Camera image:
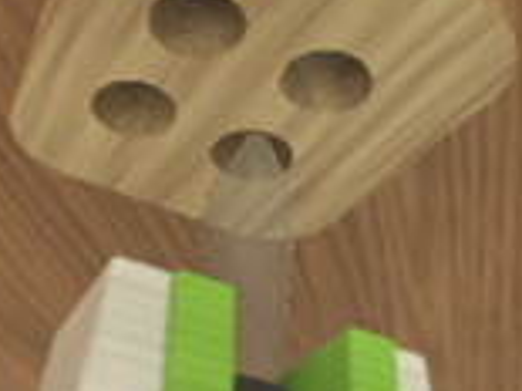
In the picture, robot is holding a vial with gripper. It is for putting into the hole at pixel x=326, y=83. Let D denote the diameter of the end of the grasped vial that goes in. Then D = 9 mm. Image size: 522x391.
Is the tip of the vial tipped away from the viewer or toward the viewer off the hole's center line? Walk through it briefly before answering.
If it were straight, the vial would be seen about 51° from end-on
It's seen about 54° from end-on
Its tail end leans 54 - 51 = 3° away from the viewer, so its tip points toward the viewer
Answer: toward
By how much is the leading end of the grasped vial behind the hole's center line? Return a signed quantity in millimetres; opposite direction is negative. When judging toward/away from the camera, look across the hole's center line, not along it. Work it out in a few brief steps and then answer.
Tip at (257, 140), hole at (326, 83)
Gap along the axis ≈ 3.1 mm
Pushed straight in, it lands at (259, 118)
Its miss has a component of 37.4 px away from the viewer
Scale that way ≈ 6.39 px/mm
Offset = 37.4 / 6.39 = 5.9 mm
Answer: 5.9
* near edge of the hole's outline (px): (329, 50)
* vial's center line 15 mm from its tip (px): (243, 266)
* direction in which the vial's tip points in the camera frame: [0.08, -0.92, 0.39]
